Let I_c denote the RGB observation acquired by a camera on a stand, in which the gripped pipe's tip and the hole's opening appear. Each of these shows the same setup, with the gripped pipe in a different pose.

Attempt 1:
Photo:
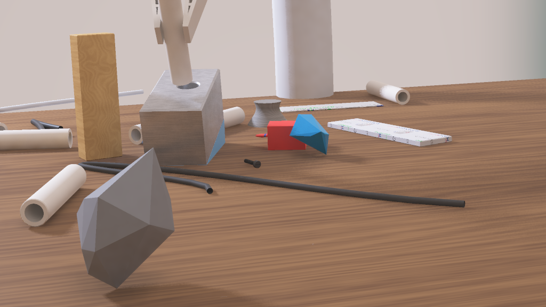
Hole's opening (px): (188, 85)
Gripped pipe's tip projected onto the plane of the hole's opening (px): (183, 92)
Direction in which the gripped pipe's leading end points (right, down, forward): [0.07, 0.79, 0.60]
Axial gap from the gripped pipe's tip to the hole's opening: 10 mm

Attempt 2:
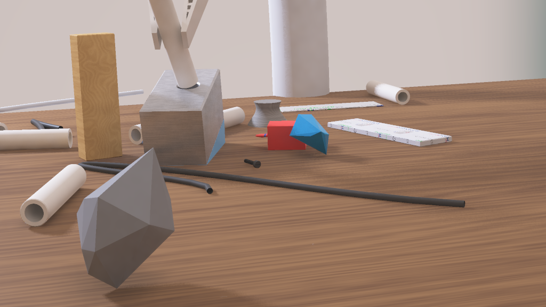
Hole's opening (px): (188, 85)
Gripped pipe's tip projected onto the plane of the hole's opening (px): (188, 85)
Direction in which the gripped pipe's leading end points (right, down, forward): [0.22, 0.77, 0.60]
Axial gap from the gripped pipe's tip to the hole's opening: 3 mm

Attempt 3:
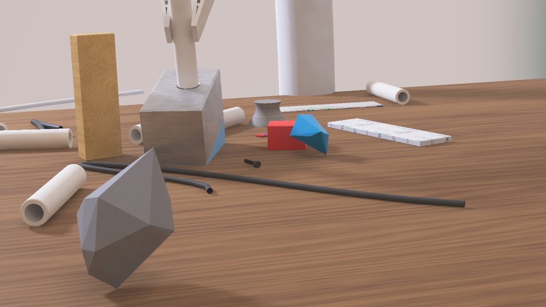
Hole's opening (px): (188, 85)
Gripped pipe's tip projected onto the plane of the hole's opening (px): (188, 85)
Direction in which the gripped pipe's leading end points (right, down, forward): [0.05, 0.91, 0.41]
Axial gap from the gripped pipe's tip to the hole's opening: 0 mm

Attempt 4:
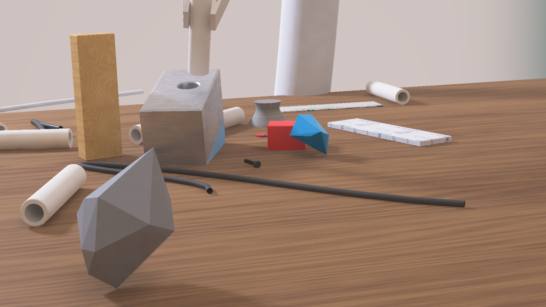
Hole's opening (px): (188, 85)
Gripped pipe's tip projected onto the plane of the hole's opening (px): (199, 83)
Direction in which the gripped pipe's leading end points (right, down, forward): [-0.08, 0.91, 0.41]
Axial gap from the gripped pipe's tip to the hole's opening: 9 mm

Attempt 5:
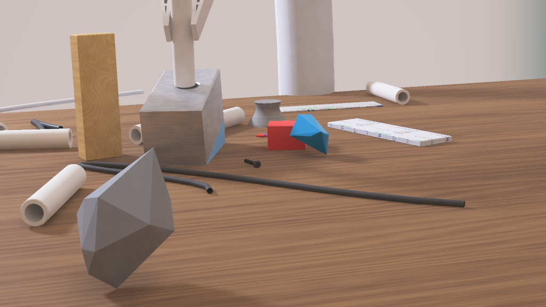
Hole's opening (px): (188, 85)
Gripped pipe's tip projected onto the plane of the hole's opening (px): (184, 84)
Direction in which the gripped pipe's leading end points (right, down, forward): [0.00, 0.92, 0.40]
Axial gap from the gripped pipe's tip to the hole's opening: 1 mm

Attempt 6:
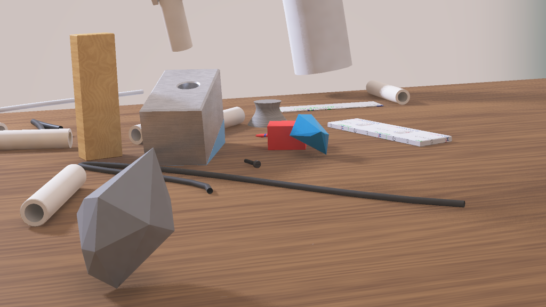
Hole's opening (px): (188, 85)
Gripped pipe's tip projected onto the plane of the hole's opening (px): (186, 94)
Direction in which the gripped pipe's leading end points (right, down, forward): [0.18, 0.90, 0.39]
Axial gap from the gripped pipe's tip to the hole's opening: 37 mm
